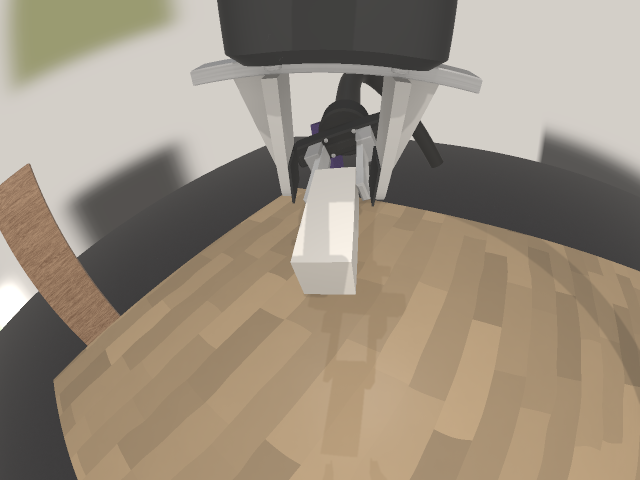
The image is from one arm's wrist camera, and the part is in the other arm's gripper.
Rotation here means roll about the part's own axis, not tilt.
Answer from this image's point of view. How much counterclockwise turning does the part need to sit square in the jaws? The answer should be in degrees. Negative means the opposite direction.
15
